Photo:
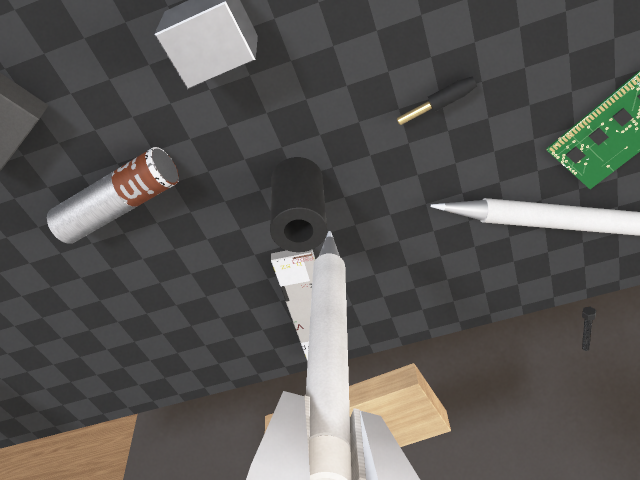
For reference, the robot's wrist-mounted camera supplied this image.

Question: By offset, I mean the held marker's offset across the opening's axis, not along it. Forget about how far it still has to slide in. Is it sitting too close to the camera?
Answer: Yes
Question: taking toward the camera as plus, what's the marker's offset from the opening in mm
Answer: +3.5 mm
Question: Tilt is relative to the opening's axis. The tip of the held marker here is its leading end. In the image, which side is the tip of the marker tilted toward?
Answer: Right
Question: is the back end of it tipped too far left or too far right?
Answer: left
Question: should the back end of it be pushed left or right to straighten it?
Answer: right
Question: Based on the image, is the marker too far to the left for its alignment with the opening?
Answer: No
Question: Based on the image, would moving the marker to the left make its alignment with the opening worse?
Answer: No
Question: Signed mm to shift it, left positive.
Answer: 14.4 mm
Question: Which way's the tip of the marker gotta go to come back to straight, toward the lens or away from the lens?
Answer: Toward
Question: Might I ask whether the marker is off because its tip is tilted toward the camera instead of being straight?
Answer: No
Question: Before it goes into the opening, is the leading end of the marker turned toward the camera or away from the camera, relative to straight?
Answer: away
